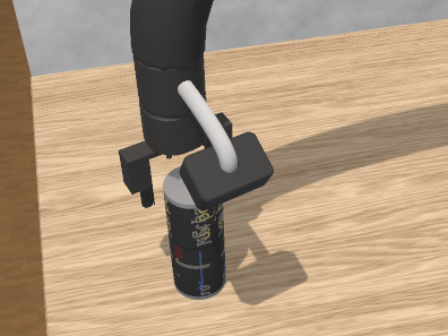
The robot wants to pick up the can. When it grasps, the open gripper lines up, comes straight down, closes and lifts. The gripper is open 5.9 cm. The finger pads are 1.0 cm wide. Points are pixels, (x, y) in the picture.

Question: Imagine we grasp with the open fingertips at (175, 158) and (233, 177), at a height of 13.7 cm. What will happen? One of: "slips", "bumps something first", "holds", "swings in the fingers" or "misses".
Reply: misses
